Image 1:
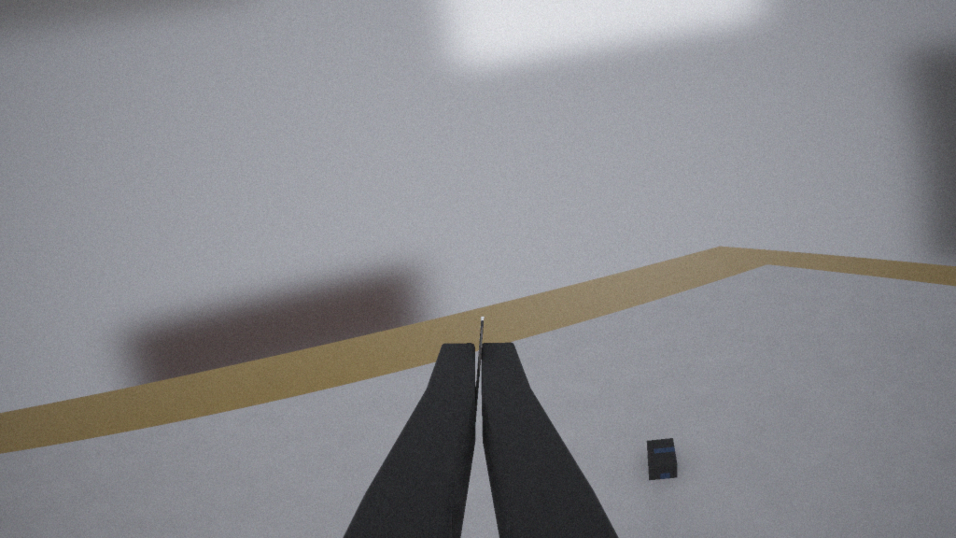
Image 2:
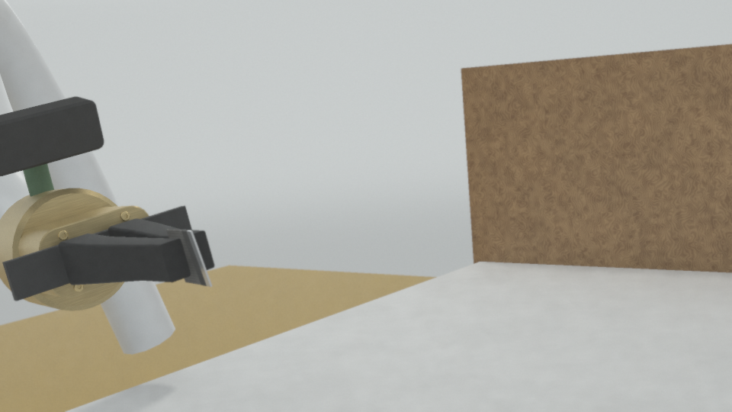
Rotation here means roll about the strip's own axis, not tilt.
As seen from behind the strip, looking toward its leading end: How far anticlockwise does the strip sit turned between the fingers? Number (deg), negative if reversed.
-5
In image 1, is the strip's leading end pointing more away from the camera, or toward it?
away
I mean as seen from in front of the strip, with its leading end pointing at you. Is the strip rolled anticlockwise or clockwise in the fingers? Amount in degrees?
anticlockwise, 5 deg
